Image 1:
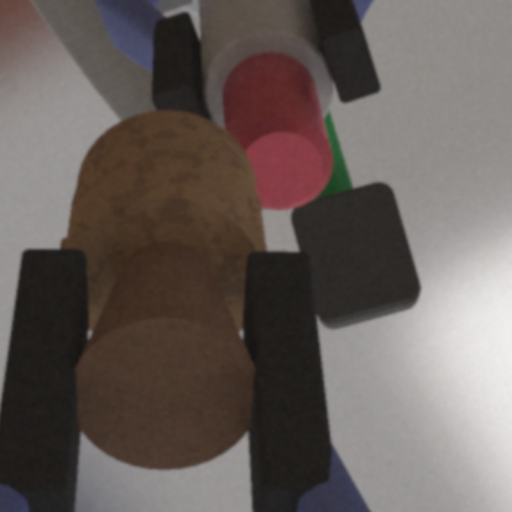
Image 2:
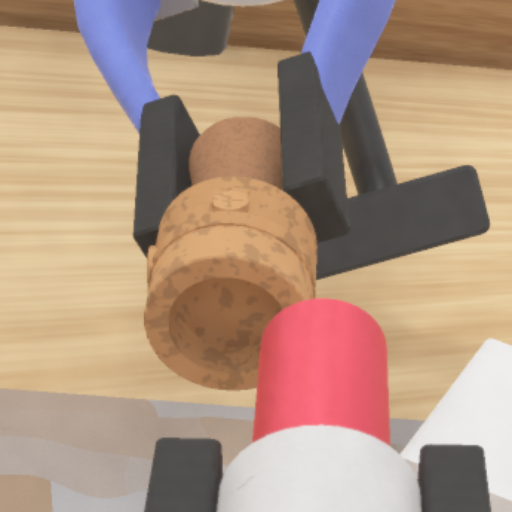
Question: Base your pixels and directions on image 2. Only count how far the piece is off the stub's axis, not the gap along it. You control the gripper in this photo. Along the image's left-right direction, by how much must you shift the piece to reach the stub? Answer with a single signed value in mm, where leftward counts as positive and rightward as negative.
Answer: -14.9 mm

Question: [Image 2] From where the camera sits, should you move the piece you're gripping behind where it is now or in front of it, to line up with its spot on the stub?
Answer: In front

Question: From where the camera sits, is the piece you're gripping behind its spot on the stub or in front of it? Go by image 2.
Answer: Behind
